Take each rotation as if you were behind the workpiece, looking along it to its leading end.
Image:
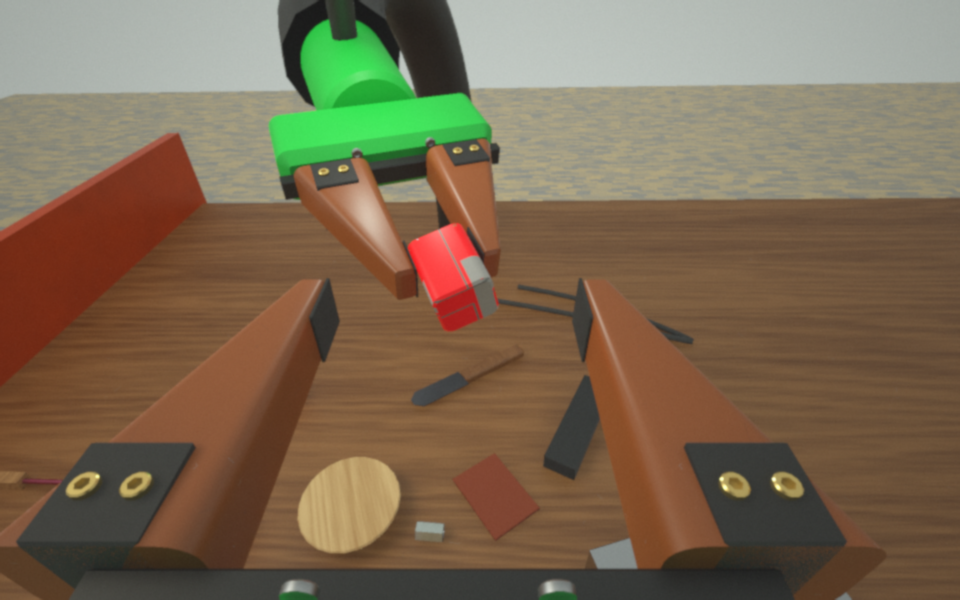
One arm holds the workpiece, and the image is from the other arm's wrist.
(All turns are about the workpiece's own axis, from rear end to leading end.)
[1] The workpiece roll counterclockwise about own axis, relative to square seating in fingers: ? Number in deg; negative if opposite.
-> -15.6
